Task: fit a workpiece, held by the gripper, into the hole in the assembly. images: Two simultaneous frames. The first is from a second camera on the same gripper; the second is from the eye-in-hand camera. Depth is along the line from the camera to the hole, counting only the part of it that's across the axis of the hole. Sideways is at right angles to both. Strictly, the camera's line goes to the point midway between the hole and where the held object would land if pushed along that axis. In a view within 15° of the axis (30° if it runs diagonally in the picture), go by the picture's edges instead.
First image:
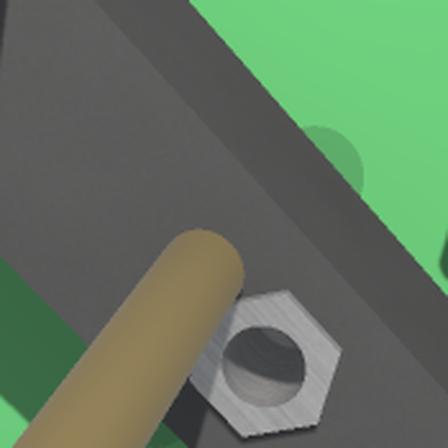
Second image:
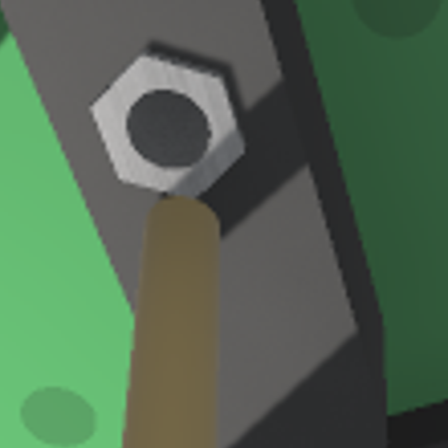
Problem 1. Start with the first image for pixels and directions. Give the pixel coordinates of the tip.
(202, 271)
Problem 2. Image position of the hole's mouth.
(263, 367)
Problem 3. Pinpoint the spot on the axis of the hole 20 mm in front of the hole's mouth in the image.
(236, 422)
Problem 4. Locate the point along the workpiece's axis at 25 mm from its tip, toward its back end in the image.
(152, 344)
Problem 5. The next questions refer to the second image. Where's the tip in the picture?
(182, 231)
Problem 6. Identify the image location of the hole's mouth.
(168, 130)
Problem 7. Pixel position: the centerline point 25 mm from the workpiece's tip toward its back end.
(177, 320)
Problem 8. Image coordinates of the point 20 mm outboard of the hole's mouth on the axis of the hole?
(154, 200)
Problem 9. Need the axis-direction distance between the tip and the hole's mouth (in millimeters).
1
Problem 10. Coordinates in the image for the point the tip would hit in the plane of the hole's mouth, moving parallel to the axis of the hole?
(182, 229)
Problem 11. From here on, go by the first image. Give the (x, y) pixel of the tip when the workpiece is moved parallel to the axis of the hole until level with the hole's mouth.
(203, 269)
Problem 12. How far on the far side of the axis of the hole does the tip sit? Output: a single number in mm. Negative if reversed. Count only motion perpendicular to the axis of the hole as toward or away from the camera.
-7
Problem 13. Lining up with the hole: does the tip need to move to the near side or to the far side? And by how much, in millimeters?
7 mm to the far side
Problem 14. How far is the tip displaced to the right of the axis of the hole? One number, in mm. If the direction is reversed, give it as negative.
-13
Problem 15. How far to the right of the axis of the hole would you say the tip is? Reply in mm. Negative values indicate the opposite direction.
-13
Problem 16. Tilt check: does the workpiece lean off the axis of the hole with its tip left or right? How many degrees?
0 degrees
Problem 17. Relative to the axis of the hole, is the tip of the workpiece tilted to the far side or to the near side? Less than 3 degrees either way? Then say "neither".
Near side
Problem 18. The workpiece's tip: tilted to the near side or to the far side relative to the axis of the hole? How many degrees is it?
4 degrees to the near side
